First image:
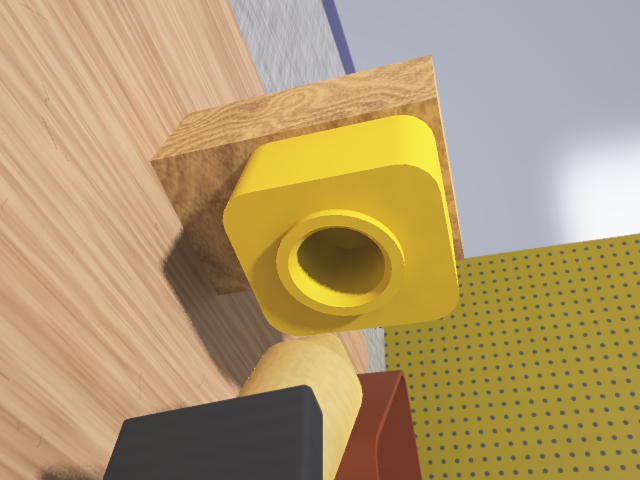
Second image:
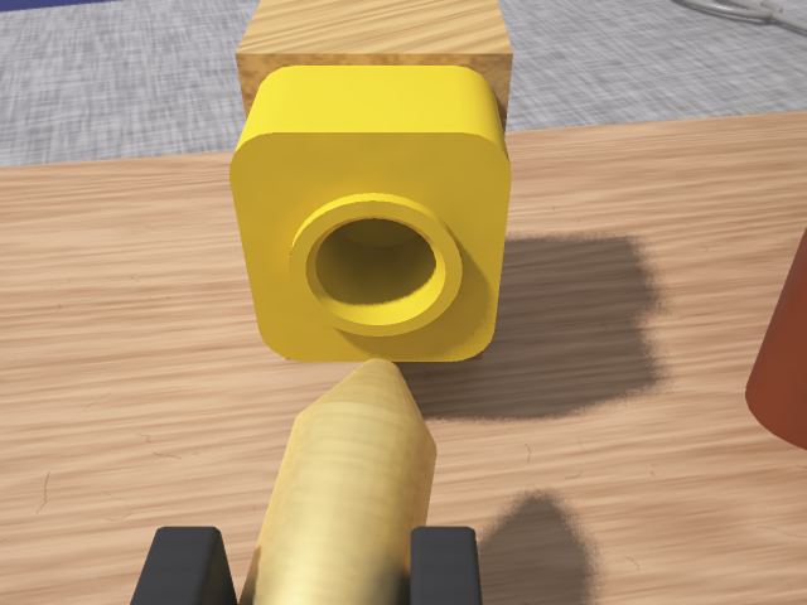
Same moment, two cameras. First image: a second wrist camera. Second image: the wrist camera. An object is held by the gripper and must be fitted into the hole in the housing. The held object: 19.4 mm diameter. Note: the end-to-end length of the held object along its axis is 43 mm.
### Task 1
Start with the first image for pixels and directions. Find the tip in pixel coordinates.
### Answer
[329, 343]
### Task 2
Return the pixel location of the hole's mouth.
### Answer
[339, 268]
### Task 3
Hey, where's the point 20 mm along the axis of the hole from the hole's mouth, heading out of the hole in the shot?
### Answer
[329, 333]
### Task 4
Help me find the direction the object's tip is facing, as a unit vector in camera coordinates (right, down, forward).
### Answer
[0.31, -0.47, 0.83]
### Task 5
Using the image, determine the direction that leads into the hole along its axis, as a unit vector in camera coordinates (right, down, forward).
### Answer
[0.12, -0.59, 0.80]
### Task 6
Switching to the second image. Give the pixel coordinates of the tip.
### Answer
[381, 369]
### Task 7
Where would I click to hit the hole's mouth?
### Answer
[375, 274]
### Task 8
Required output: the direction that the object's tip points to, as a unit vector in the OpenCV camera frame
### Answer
[0.17, -0.76, 0.62]
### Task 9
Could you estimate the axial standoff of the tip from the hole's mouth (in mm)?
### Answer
21.3
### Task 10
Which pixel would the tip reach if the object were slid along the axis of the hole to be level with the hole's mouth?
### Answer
[385, 276]
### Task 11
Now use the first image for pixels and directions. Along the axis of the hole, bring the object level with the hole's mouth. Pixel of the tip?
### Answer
[339, 274]
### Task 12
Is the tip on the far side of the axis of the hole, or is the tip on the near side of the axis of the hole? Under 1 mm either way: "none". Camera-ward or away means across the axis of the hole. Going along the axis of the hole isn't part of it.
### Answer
far side
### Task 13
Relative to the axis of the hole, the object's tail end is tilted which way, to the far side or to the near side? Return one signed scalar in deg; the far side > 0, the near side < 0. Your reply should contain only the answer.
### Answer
-6
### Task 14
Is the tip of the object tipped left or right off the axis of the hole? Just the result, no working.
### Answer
right
